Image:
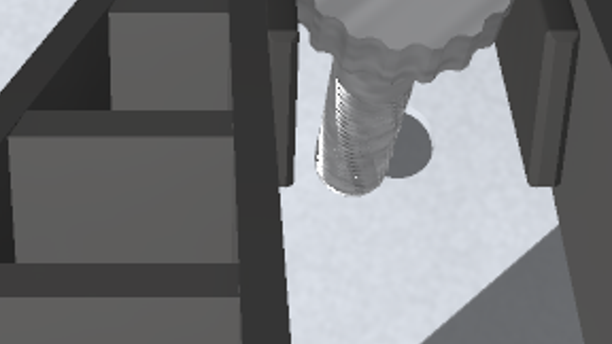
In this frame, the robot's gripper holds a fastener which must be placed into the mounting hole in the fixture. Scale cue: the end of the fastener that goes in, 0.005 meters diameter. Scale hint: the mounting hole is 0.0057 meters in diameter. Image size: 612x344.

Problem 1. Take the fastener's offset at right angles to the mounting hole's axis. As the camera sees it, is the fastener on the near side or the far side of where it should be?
the near side

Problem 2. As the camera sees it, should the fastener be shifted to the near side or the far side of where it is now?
the far side

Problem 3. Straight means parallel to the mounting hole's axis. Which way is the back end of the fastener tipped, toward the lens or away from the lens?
Away from the lens

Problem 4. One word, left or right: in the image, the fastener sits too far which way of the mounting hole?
left

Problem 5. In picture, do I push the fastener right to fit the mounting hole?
Yes
